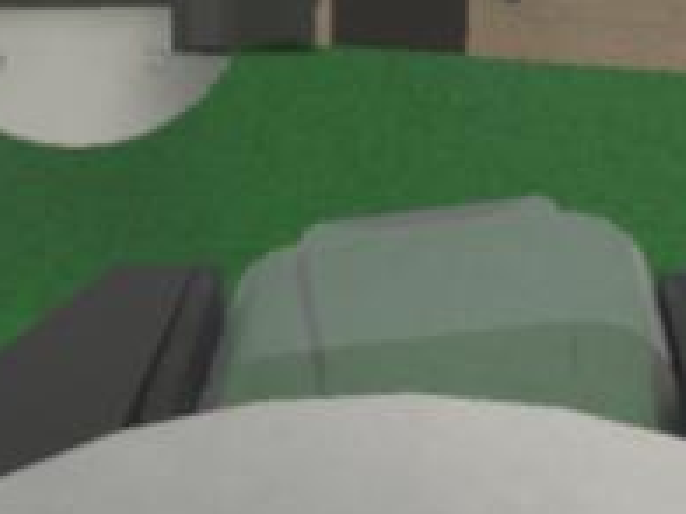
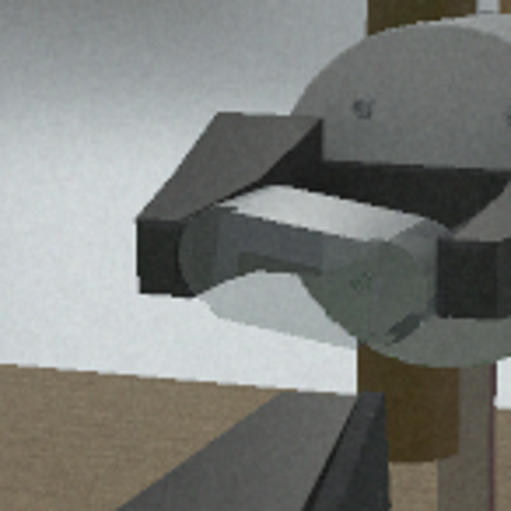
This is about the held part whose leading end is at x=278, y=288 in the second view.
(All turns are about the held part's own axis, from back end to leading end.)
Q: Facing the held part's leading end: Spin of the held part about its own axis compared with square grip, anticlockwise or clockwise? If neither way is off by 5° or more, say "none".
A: Clockwise

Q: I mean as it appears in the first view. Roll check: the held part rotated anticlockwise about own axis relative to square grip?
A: Yes

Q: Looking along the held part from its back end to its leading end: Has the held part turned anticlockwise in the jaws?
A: Yes

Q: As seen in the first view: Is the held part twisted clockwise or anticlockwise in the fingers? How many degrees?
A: Anticlockwise, 9°
